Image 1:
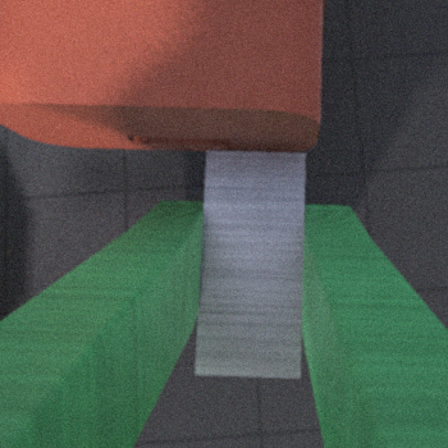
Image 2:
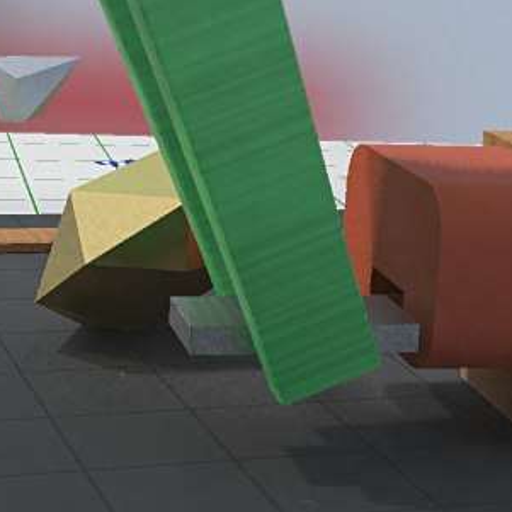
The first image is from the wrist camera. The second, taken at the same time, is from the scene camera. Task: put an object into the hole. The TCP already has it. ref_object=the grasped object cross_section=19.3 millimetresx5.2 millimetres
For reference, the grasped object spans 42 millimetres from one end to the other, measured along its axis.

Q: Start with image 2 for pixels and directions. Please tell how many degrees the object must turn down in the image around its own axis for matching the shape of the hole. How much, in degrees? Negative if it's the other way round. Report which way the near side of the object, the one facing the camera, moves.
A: 0
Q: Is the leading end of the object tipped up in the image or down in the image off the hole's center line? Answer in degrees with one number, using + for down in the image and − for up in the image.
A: 0
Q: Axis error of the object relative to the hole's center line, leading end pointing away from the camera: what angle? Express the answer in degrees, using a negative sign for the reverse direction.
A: 0
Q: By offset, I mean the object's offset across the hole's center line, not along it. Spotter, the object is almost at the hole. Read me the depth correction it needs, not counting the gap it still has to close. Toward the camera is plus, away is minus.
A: -14.1 mm
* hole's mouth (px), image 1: (180, 141)
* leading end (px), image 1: (256, 153)
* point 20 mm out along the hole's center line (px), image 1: (173, 243)
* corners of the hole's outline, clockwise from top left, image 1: (125, 136), (230, 139), (232, 145), (132, 142)
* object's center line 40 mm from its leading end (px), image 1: (248, 362)
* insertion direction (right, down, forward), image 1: [0.03, -0.98, 0.19]
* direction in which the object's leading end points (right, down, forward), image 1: [0.03, -0.98, 0.19]
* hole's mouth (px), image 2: (386, 293)
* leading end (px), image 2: (402, 322)
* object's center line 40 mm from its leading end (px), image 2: (191, 324)
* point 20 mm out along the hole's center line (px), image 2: (287, 293)
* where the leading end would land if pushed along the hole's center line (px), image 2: (411, 322)
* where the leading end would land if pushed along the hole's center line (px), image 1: (257, 144)
